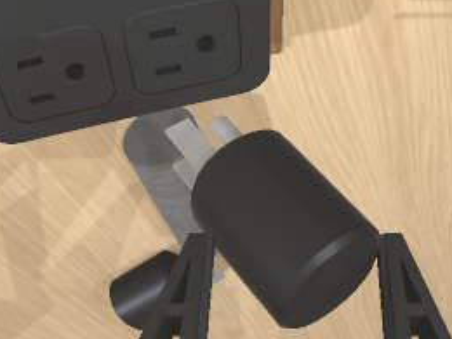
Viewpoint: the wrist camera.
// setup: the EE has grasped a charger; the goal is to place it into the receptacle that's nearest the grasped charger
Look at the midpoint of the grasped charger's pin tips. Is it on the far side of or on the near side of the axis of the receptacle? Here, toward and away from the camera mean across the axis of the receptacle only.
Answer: Far side

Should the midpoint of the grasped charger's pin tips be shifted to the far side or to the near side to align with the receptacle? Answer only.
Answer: Near side

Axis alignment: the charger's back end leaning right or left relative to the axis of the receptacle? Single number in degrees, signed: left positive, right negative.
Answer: -20

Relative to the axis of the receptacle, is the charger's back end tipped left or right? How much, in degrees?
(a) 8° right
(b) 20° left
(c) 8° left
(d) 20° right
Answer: d

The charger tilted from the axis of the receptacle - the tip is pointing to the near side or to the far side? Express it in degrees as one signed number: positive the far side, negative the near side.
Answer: -3
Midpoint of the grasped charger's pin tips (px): (197, 132)
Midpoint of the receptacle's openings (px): (184, 48)
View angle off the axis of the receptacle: 39°
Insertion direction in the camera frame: [-0.31, -0.73, 0.61]
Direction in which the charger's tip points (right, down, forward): [-0.61, -0.62, 0.50]

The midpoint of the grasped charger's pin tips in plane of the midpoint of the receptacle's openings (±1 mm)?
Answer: No
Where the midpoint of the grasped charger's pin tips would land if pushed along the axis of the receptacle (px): (179, 67)
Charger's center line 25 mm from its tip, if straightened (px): (221, 213)
